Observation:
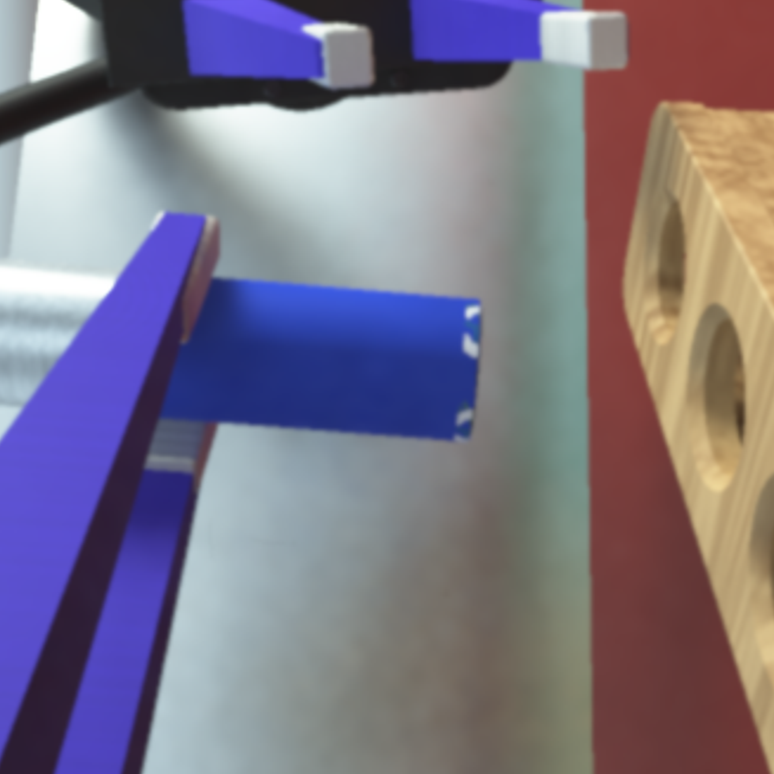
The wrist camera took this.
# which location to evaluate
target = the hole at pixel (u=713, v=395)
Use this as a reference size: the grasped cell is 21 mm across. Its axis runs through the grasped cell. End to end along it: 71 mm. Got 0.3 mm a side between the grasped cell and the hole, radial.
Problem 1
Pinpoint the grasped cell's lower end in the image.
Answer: (475, 370)
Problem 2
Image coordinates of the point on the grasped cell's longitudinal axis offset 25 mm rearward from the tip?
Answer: (304, 356)
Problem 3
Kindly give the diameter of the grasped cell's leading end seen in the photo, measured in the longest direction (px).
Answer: 143
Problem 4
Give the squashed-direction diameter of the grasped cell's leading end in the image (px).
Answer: 8
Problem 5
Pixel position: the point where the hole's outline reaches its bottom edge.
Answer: (714, 475)
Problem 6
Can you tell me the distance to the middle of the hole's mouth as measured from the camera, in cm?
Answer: 15.3 cm
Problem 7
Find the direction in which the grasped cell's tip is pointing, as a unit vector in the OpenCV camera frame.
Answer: [1.00, 0.09, 0.04]
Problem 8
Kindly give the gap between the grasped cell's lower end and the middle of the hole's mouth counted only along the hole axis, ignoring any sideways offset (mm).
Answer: 31.7
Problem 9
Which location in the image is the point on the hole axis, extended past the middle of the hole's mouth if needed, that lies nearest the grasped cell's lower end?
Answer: (484, 390)
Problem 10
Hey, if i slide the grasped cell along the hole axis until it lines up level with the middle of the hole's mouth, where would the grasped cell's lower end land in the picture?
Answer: (685, 375)
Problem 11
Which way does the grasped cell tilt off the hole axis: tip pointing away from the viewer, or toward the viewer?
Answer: toward
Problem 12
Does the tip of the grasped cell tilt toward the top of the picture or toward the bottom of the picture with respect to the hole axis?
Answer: down
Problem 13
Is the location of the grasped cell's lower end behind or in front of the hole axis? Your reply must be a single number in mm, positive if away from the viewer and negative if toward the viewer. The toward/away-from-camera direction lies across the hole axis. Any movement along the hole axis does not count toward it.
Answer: 13.3
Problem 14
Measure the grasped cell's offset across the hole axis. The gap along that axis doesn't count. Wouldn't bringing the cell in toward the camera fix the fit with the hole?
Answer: Yes
